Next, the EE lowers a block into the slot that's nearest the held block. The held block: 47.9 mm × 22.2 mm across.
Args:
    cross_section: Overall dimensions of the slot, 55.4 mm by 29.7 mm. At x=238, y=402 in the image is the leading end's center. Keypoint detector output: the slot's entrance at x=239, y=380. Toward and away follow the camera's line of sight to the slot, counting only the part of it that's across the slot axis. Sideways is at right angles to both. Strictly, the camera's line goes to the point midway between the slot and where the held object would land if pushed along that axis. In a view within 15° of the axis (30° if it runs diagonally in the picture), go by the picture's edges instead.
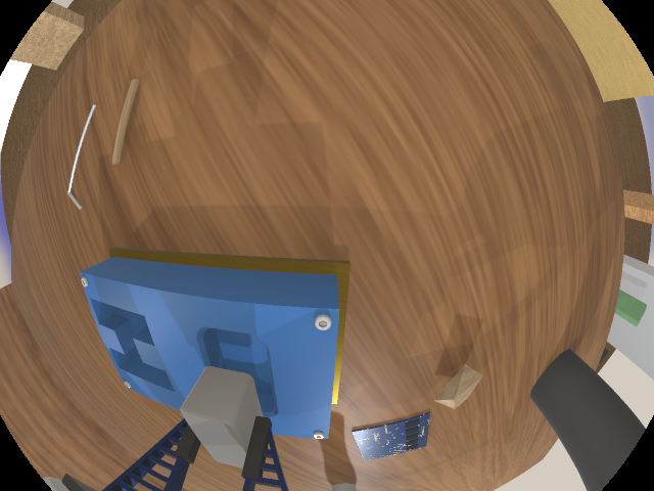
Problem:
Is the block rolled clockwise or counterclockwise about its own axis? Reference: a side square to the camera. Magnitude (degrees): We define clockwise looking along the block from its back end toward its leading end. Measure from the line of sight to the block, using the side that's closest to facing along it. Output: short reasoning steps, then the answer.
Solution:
Across its leading end, its midline runs from x=219, y=398 to x=259, y=406
Square to the camera, that would run from x=218, y=393 to x=259, y=410
So it's rolled about 23° counterclockwise
=> 23° counterclockwise

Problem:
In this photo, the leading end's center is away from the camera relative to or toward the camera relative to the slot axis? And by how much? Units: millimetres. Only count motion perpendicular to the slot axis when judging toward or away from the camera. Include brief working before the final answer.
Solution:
Leading end at x=238, y=402, slot at x=239, y=380
Gap along the axis ≈ 7.1 mm
Pushed straight in, it lands at x=242, y=392
Its miss has a component of 9.7 px away from the camera
Scale that way ≈ 1.14 px/mm
Offset = 9.7 / 1.14 = 8.5 mm
=> 8.5 mm away
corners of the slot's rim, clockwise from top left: x=197, y=328, x=263, y=338, x=275, y=416, x=223, y=407
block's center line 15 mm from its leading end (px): x=229, y=427
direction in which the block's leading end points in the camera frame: [0.01, -0.24, 0.97]
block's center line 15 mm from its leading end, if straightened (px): x=229, y=427
